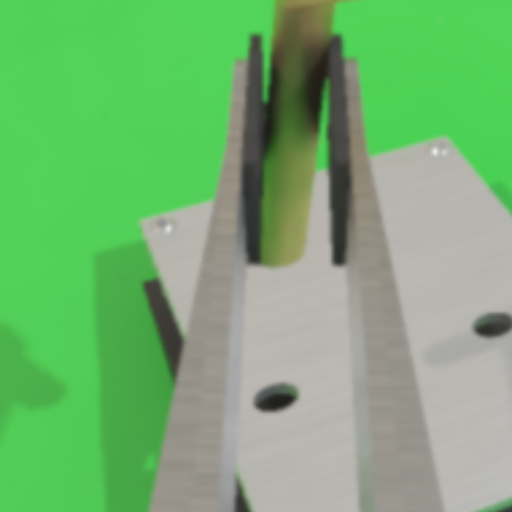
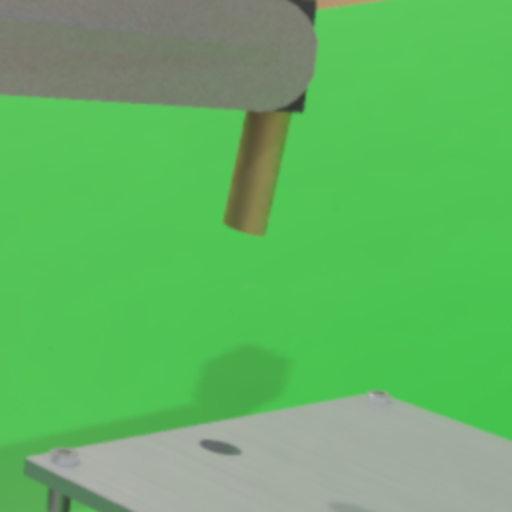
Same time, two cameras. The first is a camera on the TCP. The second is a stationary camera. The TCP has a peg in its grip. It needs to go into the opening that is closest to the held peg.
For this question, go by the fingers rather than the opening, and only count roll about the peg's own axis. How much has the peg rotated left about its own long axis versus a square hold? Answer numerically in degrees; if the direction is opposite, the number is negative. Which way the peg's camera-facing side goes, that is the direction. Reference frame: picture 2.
-25

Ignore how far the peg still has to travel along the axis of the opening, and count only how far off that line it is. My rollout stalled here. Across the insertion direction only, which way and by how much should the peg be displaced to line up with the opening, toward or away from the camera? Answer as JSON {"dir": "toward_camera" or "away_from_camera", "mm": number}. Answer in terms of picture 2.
{"dir": "away_from_camera", "mm": 1.6}

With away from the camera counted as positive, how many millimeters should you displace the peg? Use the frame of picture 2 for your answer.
1.6 mm

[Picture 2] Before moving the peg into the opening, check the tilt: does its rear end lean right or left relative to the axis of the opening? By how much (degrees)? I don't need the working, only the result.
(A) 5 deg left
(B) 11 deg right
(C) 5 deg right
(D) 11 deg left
C

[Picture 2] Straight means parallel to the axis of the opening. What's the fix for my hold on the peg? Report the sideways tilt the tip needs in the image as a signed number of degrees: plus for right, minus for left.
5°
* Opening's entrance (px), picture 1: (276, 397)
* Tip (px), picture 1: (279, 254)
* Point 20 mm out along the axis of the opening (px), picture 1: (275, 343)
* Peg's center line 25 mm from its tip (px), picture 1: (289, 156)
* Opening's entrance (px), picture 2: (220, 447)
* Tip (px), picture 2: (243, 228)
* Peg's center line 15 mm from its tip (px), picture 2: (258, 161)
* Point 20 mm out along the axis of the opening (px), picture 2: (230, 360)
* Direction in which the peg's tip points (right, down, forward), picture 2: [-0.22, 0.95, 0.21]
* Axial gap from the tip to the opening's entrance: 49.8 mm
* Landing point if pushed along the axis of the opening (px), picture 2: (218, 449)
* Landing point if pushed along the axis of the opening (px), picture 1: (281, 400)

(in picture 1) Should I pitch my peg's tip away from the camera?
Yes.

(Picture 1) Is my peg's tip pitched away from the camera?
No.
